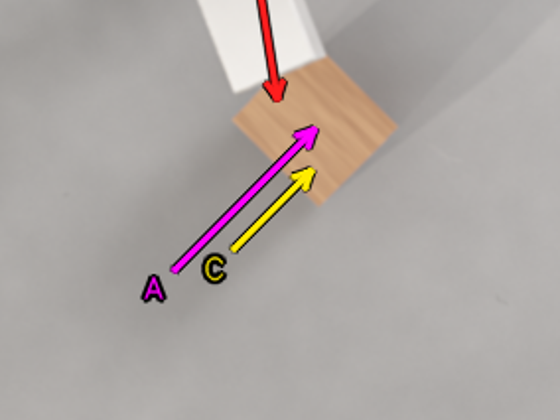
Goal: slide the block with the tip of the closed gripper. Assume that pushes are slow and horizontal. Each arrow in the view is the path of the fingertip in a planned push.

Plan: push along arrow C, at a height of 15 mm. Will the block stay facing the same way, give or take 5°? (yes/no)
no
